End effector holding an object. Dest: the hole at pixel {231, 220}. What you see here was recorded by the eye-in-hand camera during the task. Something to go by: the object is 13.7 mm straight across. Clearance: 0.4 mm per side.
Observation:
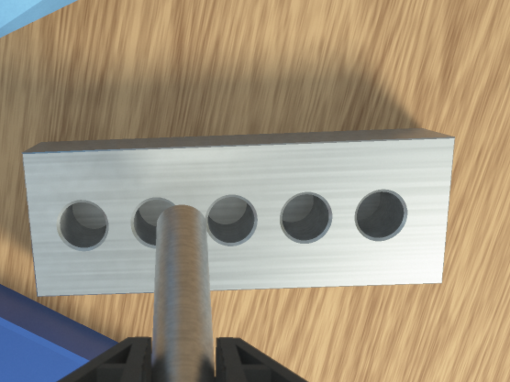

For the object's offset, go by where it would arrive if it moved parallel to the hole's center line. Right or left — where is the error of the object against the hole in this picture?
Left
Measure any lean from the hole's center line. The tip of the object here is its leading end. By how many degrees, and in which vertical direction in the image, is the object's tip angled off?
22° up
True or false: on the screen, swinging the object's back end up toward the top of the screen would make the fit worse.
False
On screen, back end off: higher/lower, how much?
Lower, 22°
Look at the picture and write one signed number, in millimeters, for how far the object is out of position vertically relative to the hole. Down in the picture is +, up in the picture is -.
-4 mm
